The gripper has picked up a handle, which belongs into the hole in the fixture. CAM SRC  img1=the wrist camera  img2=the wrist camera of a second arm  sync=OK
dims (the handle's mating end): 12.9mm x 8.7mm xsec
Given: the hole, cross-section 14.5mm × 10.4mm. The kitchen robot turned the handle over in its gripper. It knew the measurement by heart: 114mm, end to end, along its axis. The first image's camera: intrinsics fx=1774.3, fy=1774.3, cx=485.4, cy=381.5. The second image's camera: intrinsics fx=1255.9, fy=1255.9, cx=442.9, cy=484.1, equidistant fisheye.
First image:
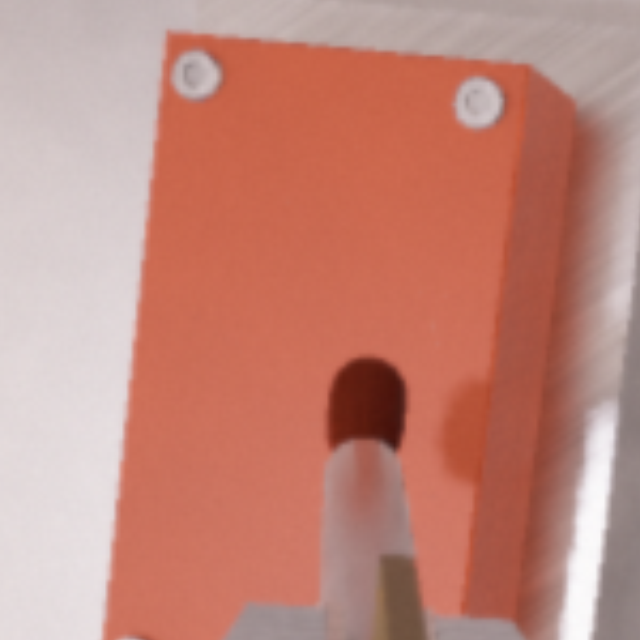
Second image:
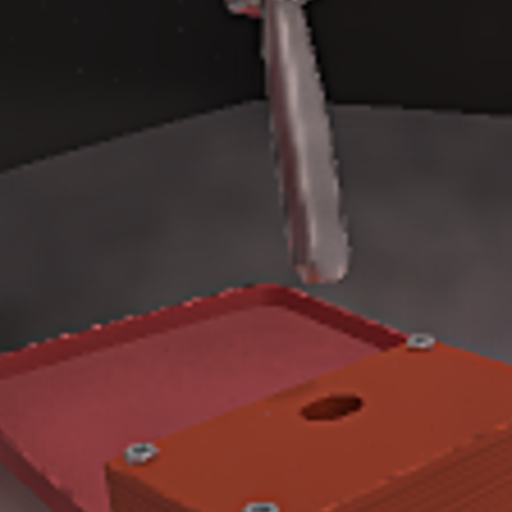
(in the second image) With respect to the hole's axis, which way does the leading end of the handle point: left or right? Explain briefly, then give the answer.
Leading end at [324, 282]
50 mm back along its center line: [287, 44]
If it were straight, that would be at [309, 38]
The difference has a component of 23.5 px left
At about 5.04 px/mm, that's 23.5 / 5.04 = 4.7 mm
Its tail end leans asin(4.7 / 50) = 5° that way, so its leading end points right
Answer: Right
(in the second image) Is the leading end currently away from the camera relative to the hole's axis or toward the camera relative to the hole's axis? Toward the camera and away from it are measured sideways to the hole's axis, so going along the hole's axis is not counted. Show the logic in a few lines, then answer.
The second image: leading end at [324, 282], hole at [331, 407]
The first image: leading end at [361, 486], hole at [366, 413]
Let g be the gap along the axis, d the offset away from the second image's camera, and s the offset to the right in the second image
s ≈ 0.3 mm
In the second image it looks 25.6 mm out along the axis: 0.92 g + 0.39 d = 25.6
In the first image it looks 8.0 mm across the axis (down is positive): 0.85 d + 0.53 s = 8.0
Solving: g = 23.9 mm, d = 9.2 mm
Answer: Away
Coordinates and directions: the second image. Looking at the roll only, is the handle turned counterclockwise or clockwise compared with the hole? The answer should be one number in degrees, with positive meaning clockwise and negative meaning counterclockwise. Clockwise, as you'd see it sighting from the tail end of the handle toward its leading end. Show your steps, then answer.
Across its leading end, its midline runs from [309, 284] to [338, 280]
Matched to the hole, that would run from [309, 284] to [339, 280]
So it's rolled about 1° counterclockwise
Answer: -1
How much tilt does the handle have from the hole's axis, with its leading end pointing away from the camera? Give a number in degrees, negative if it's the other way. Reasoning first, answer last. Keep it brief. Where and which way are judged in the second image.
If it were straight, the handle would be seen about 73° from end-on
It's seen about 91° from end-on
Its tail end leans 91 - 73 = 18° away from the camera, so its leading end points toward the camera
Answer: -18
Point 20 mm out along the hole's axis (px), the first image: [319, 422]
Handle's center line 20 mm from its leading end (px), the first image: [364, 536]
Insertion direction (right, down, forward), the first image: [0.20, -0.03, 0.98]
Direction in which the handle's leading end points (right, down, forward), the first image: [-0.08, -0.20, 0.98]
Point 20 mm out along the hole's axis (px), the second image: [325, 315]
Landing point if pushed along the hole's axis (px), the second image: [332, 390]
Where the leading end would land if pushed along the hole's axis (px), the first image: [413, 468]
